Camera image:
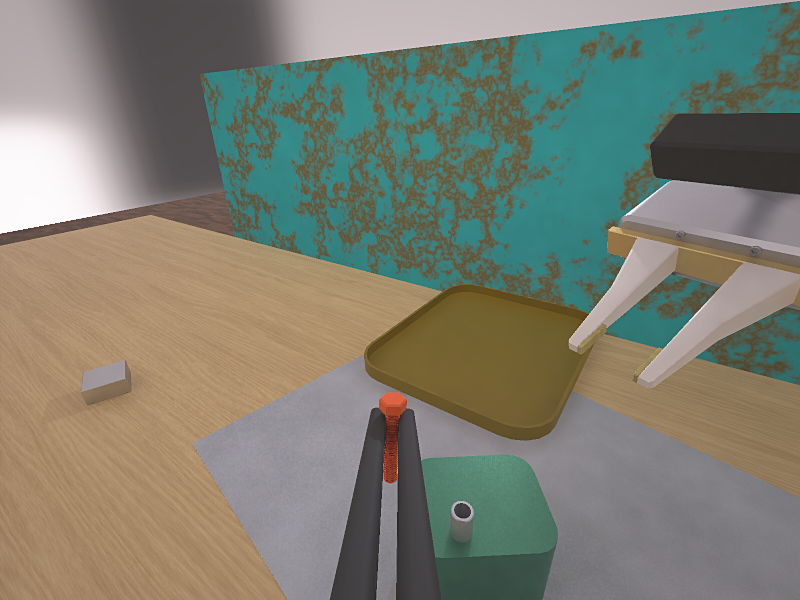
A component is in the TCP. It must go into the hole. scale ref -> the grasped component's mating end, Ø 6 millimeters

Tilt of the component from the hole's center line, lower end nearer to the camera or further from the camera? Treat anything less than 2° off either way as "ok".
nearer
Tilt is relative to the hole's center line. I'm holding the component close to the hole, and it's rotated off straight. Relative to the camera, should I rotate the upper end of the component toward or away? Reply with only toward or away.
toward
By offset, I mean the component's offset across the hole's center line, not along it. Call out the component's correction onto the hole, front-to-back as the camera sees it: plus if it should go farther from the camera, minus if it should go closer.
-2 mm
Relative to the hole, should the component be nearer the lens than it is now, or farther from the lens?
Nearer
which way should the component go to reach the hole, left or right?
right
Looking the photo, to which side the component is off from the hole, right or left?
Left
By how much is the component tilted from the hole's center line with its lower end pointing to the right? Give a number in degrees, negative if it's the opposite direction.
-3
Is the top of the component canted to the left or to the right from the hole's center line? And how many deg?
3° right
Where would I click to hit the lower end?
(390, 478)
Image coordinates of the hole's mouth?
(462, 510)
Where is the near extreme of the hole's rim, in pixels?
(463, 518)
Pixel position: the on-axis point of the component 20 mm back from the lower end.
(391, 439)
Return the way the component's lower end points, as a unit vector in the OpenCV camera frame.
[-0.04, 0.94, 0.34]
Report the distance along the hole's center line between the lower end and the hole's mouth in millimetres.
16 mm
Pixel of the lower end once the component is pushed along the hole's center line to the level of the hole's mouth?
(391, 503)
